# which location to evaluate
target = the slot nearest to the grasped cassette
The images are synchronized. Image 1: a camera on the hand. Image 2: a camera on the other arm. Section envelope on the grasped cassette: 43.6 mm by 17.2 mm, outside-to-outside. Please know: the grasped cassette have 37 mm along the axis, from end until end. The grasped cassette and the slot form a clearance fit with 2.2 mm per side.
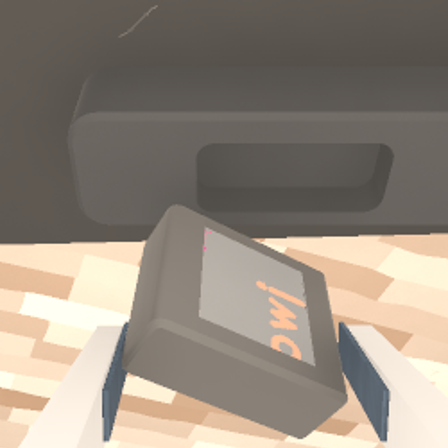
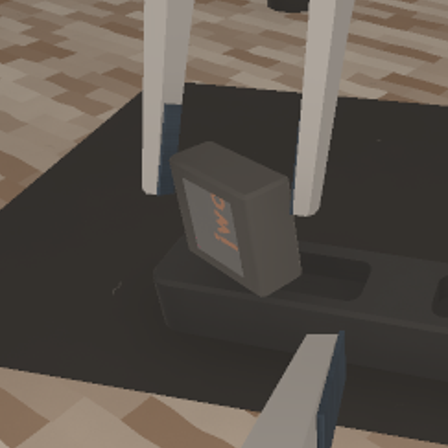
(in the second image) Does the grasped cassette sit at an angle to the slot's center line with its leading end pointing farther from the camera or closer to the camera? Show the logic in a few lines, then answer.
If it were straight, the grasped cassette would be seen about 51° from end-on
It's seen about 56° from end-on
Its rear end leans 56 - 51 = 5° farther from the camera, so its leading end points closer to the camera
So: Closer
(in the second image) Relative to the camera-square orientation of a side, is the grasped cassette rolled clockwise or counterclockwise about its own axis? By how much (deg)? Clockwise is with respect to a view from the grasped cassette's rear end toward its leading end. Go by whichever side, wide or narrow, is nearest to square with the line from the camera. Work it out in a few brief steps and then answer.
Across its leading end, its midline runs from (225, 273) to (261, 253)
Square to the camera, that would run from (222, 267) to (266, 258)
So it's rolled about 30° counterclockwise
So: Counterclockwise, 30°
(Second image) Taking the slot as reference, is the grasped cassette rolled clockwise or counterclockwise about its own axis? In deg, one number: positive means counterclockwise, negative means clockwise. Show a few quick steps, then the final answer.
Across its leading end, its midline runs from (225, 273) to (261, 253)
Matched to the slot, that would run from (234, 275) to (253, 250)
So it's rolled about 29° clockwise
So: -29
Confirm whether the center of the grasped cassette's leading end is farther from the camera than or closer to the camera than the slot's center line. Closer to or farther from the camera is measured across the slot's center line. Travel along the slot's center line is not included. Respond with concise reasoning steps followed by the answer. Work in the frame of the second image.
The second image: leading end at (244, 262), slot at (302, 272)
The first image: leading end at (235, 259), slot at (292, 179)
Let g be the gap along the axis, d the offset away from the second image's camera, and s the offset to the right in the second image
s ≈ -19.5 mm
In the second image it looks 5.7 mm out along the axis: 0.76 g + 0.65 d + 0.03 s = 5.7
In the first image it looks 16.6 mm out along the axis: 0.62 g - 0.77 d - 0.17 s = 16.6
Solving: g = 13.6 mm, d = -6.3 mm
So: Closer
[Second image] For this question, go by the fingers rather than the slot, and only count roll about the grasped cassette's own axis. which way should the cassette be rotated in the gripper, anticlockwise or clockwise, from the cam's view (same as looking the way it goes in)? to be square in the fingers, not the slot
anticlockwise
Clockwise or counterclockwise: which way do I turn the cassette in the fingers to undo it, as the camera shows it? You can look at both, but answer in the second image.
counterclockwise
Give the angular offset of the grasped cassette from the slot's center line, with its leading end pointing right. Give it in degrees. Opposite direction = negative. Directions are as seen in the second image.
+1
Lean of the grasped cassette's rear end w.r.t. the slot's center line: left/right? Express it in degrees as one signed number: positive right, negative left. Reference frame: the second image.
-1
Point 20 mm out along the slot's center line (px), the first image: (303, 233)
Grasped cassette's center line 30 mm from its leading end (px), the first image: (235, 357)
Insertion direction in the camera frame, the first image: [0.00, -0.63, 0.78]
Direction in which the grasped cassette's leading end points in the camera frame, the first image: [0.05, -0.57, 0.82]
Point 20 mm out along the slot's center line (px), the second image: (297, 228)
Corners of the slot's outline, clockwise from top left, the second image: (253, 244), (374, 263), (357, 302), (228, 281)
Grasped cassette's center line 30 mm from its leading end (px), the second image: (229, 186)
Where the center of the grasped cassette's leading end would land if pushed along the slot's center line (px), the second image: (249, 292)
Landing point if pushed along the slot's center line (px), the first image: (232, 223)
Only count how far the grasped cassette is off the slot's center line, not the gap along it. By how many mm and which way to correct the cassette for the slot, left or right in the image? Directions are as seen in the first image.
16.6 mm right
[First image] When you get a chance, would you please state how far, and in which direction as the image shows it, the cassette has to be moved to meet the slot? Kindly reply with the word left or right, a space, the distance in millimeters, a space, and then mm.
right 16.6 mm
